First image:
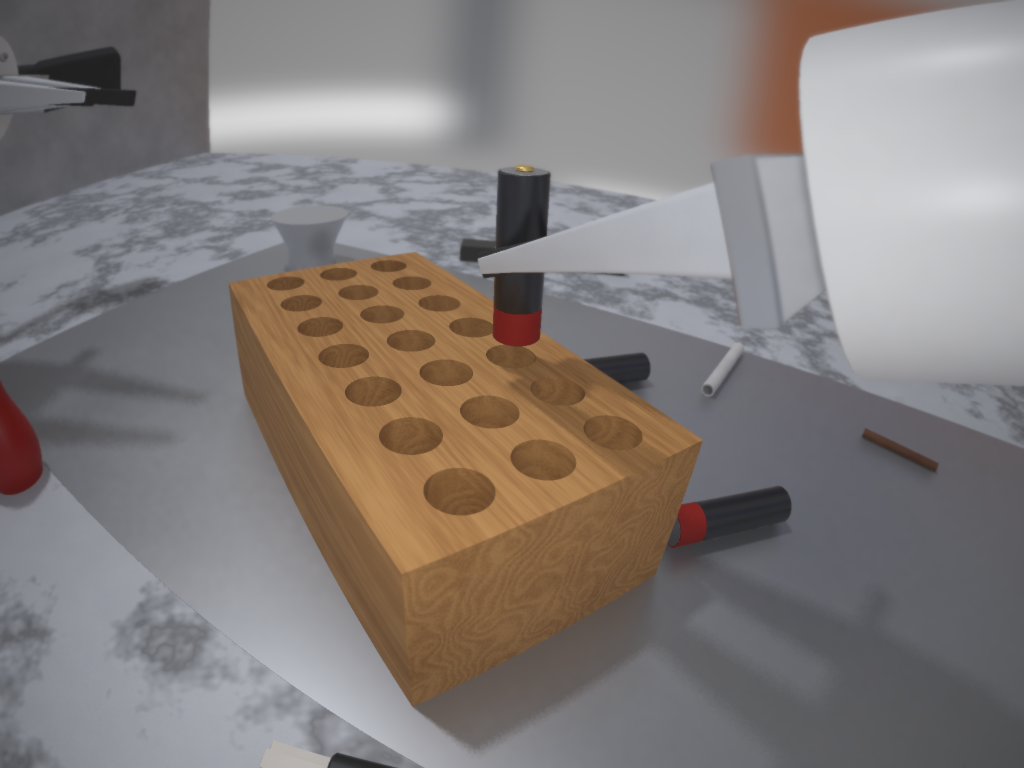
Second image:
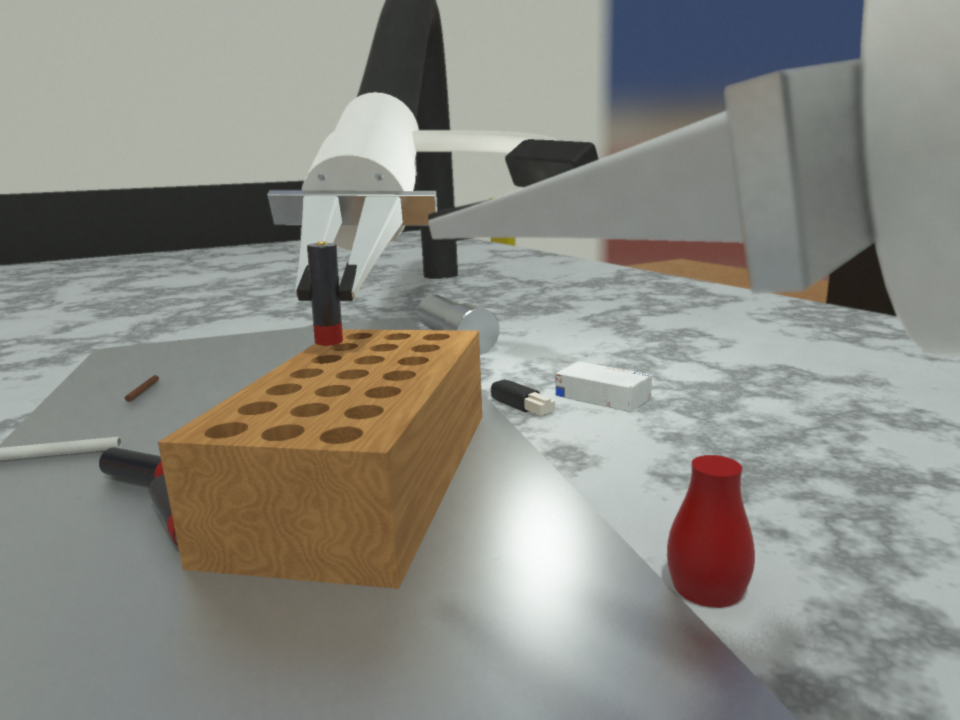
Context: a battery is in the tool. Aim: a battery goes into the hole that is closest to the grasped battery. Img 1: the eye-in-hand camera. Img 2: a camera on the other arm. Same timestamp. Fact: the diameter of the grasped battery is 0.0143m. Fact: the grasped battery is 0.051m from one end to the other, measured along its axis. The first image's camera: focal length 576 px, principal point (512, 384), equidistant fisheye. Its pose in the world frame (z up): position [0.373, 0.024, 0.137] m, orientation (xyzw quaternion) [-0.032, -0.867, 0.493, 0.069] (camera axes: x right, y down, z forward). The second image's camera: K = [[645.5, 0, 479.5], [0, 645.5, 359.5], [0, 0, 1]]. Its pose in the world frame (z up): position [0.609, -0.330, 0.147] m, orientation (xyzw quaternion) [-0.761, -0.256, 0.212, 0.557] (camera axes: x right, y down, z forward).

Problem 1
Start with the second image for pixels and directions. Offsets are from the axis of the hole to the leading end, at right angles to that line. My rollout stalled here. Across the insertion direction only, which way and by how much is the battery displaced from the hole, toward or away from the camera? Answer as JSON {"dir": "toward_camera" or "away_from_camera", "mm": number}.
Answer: {"dir": "away_from_camera", "mm": 2.2}

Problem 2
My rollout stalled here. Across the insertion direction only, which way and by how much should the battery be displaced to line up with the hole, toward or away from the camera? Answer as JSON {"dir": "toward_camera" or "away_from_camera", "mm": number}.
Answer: {"dir": "toward_camera", "mm": 2.2}

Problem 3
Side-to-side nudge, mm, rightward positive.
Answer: -2.2 mm

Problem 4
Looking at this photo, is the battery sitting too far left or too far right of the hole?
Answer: It's sitting too far right.

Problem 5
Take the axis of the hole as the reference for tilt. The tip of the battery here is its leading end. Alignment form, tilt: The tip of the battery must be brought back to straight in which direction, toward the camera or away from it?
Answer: The tip must be brought back 2° toward the camera.

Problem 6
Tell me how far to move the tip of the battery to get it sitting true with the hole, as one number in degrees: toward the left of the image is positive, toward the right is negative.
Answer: -2°
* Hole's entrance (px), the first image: (511, 355)
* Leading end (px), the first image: (516, 336)
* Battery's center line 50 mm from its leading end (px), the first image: (524, 170)
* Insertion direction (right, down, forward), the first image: [-0.09, 0.86, 0.50]
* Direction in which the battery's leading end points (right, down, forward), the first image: [-0.04, 0.86, 0.51]
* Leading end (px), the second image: (328, 342)
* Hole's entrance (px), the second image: (326, 359)
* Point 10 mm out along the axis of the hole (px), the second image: (324, 340)
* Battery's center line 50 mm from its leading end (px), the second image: (321, 244)
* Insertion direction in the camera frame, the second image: [0.04, 0.96, 0.29]
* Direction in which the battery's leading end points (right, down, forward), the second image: [0.00, 0.95, 0.32]
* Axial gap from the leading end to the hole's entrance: 8.3 mm
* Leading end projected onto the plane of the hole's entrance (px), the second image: (330, 357)
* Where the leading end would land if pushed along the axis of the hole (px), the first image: (513, 360)
